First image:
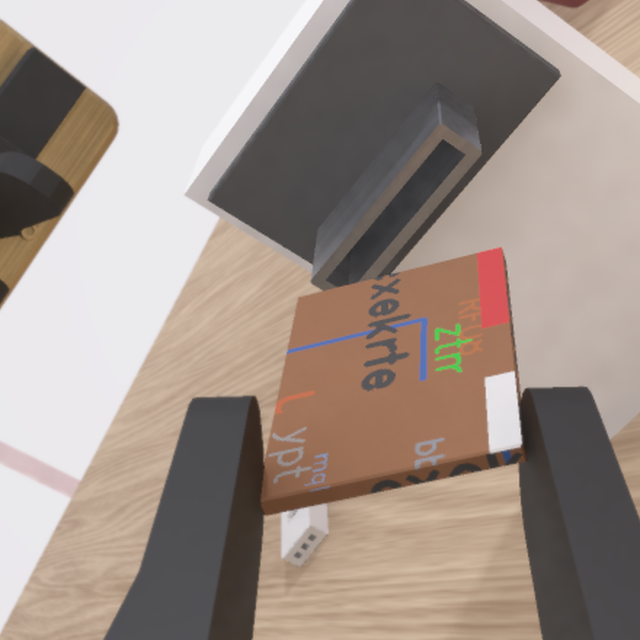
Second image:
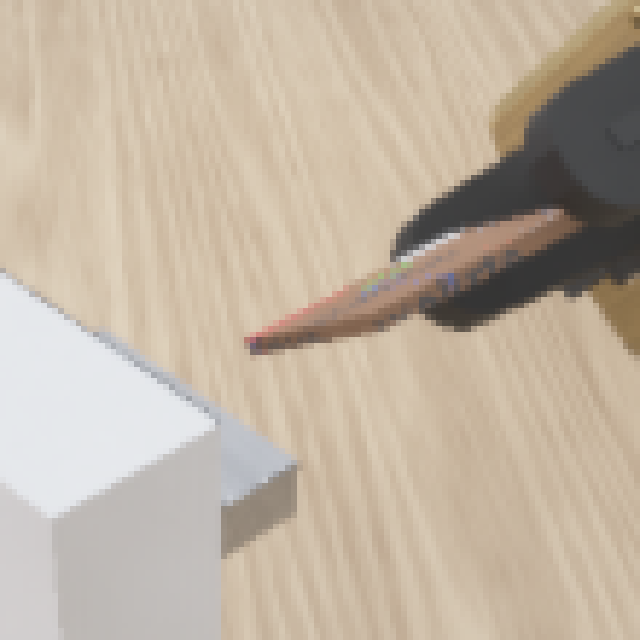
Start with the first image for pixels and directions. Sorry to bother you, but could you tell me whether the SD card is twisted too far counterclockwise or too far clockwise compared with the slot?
Clockwise
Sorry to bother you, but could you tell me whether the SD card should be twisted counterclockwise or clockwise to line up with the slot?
Counterclockwise
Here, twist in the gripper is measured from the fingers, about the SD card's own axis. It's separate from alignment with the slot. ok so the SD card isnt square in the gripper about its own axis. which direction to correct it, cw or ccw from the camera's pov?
cw
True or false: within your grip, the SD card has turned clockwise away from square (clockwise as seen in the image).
False
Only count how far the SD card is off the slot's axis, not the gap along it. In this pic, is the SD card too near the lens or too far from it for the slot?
Too near
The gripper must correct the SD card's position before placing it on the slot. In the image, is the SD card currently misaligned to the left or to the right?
To the right
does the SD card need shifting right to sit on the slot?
no
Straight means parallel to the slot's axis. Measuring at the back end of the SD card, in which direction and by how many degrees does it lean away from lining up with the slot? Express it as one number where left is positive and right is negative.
+1.9°
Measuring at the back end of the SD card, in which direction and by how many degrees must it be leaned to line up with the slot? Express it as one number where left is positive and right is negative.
-1.9°
